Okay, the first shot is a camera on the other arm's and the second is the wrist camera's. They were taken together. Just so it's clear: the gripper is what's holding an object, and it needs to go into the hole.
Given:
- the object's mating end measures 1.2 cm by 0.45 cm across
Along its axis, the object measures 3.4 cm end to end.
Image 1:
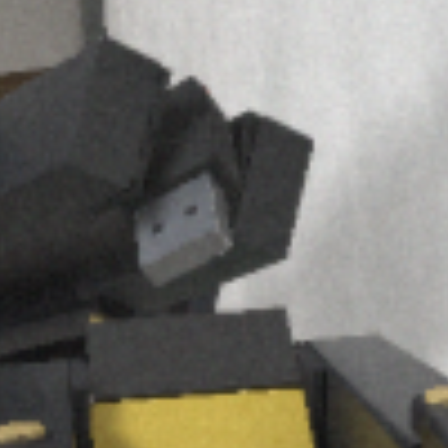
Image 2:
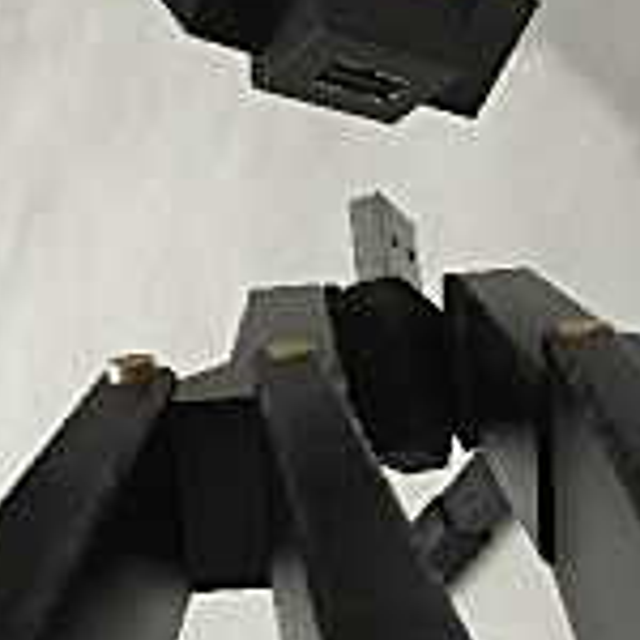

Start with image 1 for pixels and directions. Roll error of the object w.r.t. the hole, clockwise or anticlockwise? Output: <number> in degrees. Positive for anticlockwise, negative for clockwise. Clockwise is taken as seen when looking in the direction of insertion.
-30
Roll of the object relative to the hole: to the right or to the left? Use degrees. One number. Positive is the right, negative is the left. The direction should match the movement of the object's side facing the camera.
-30
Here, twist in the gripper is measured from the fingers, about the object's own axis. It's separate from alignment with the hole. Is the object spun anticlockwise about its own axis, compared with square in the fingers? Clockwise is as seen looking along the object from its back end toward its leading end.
Yes
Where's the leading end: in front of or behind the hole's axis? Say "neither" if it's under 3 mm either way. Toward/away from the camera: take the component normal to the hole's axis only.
neither
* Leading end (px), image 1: (186, 258)
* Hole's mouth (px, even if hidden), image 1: (187, 360)
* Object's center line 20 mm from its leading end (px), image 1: (174, 165)
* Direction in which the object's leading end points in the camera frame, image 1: [0.03, 0.75, -0.66]
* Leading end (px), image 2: (382, 212)
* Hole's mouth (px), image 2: (360, 81)
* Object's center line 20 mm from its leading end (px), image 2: (398, 357)
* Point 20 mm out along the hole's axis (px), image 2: (375, 218)
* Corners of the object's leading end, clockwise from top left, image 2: (347, 200), (379, 190), (415, 223), (384, 231)
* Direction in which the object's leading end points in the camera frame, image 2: [-0.08, -0.95, 0.30]
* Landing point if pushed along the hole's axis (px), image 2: (367, 85)
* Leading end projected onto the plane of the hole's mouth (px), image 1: (198, 357)
